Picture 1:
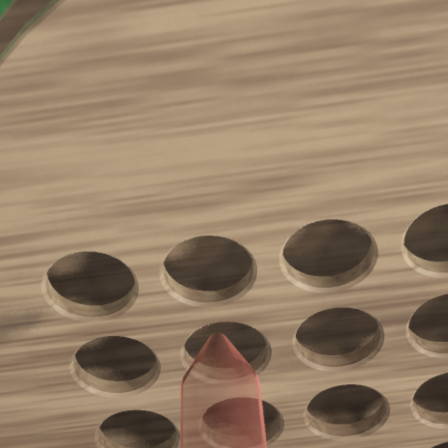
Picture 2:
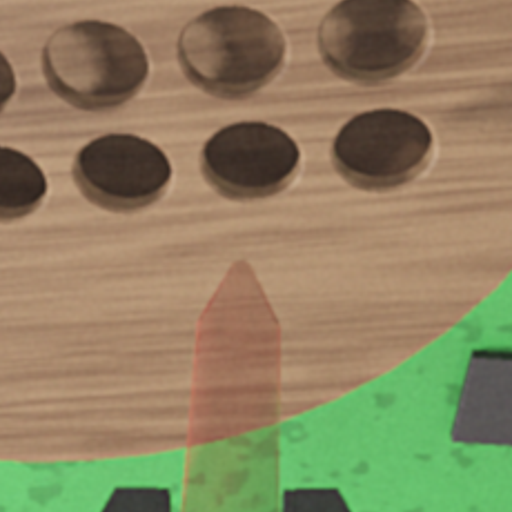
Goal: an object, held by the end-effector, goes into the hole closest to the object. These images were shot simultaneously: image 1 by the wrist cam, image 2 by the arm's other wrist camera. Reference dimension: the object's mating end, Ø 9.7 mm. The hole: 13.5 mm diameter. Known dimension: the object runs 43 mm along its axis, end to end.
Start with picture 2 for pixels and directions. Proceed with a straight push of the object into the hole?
No. Swing the object's back end 8° towards the camera, pivoting on its tip. Shift the object 3 mm towards the camera. Then guide it straight in.
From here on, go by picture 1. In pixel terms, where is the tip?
(217, 340)
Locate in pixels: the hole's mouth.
(208, 272)
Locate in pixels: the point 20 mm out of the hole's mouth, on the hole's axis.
(210, 381)
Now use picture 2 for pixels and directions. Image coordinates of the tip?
(241, 266)
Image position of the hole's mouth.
(251, 163)
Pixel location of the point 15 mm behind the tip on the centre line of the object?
(236, 376)
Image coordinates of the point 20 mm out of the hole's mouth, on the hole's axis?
(249, 270)
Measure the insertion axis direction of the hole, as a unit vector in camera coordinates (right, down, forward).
[0.05, -0.51, 0.86]
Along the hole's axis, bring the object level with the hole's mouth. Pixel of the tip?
(243, 182)
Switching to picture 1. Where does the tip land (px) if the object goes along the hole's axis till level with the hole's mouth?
(215, 255)
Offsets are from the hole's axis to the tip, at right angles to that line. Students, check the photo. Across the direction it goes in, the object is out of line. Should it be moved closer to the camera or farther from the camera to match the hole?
Farther
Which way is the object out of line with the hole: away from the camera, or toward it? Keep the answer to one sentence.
It is out of line toward the camera.
